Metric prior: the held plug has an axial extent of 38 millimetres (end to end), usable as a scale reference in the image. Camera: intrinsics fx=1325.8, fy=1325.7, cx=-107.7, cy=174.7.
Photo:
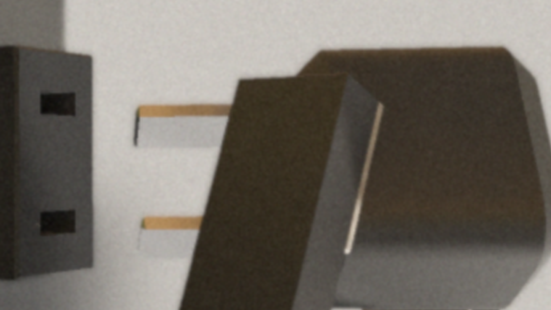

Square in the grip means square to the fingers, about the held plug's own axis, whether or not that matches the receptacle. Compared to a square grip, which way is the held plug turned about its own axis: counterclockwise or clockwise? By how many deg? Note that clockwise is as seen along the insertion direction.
1° counterclockwise
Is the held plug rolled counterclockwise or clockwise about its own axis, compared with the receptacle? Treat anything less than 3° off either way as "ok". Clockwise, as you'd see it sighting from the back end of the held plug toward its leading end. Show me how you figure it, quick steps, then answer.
Across its leading end, its midline runs from (133, 121) to (139, 244)
Matched to the receptacle, that would run from (136, 110) to (137, 251)
So it's rolled about 30° clockwise
So: Clockwise
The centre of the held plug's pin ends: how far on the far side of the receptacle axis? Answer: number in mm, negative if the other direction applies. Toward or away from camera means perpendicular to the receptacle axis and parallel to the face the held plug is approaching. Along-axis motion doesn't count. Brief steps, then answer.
Leading end at (136, 181), receptacle at (58, 162)
Gap along the axis ≈ 10.0 mm
Pushed straight in, it lands at (50, 180)
Its miss has a component of 7.4 px toward the camera
Scale that way ≈ 4.83 px/mm
Offset = 7.4 / 4.83 = 1.5 mm
So: -1.5
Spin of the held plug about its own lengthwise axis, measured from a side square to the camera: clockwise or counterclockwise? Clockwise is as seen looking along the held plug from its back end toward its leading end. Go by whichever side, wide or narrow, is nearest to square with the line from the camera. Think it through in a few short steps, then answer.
Across its leading end, its midline runs from (133, 121) to (139, 244)
Square to the camera, that would run from (135, 110) to (137, 251)
So it's rolled about 29° clockwise
So: Clockwise
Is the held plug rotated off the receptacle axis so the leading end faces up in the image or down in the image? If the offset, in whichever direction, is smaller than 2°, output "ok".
ok
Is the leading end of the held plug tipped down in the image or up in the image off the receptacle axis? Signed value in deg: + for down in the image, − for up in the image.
1
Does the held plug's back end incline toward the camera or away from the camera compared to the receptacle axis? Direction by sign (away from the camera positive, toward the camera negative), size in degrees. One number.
31
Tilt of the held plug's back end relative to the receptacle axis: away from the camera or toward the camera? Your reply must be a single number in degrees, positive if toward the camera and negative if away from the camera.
-31
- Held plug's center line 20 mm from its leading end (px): (341, 179)
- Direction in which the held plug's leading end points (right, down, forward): [-0.99, 0.01, 0.12]
